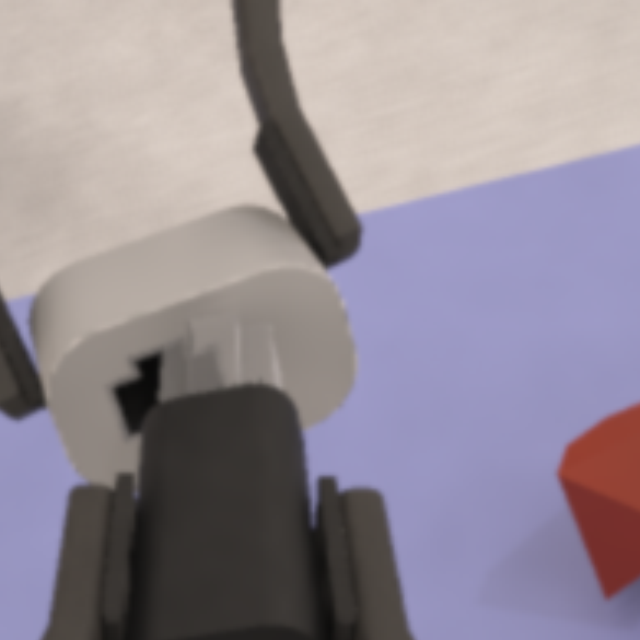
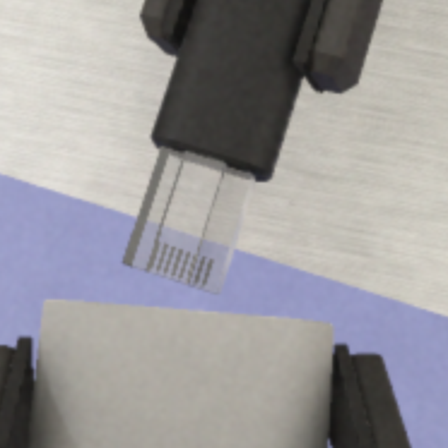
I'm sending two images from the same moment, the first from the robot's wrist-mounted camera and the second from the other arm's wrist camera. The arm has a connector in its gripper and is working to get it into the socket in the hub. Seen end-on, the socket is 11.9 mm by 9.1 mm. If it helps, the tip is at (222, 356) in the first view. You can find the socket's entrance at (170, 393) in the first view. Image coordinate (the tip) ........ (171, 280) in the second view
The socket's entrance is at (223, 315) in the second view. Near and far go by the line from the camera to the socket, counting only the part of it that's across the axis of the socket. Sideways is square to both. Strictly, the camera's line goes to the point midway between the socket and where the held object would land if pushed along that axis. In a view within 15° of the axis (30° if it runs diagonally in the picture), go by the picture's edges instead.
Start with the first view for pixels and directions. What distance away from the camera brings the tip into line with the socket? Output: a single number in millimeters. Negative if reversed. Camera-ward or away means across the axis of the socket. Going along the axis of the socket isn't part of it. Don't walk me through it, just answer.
+4
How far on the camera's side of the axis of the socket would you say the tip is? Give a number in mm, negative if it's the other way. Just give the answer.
+4
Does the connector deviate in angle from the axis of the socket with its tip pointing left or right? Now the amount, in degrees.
right, 13.3°
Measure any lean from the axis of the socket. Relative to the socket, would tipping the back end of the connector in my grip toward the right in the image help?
Yes
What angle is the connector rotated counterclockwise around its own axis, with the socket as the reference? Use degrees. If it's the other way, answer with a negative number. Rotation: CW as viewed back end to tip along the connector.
-3.3
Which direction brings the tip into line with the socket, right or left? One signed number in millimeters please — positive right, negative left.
-7
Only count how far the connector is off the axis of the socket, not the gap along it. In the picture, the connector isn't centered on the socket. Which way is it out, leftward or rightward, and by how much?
Rightward, 7 mm
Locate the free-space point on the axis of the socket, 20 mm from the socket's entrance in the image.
(214, 497)
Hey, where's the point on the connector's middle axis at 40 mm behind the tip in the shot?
(226, 615)
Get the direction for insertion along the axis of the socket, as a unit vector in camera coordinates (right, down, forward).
[-0.25, -0.38, 0.89]
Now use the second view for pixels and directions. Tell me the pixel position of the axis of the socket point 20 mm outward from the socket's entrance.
(234, 156)
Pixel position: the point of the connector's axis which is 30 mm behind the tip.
(246, 50)
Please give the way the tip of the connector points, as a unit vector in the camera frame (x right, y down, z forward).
[-0.31, 0.93, -0.19]
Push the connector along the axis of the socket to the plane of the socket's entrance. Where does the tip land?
(169, 309)
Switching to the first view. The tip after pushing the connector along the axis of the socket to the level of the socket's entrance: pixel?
(214, 341)
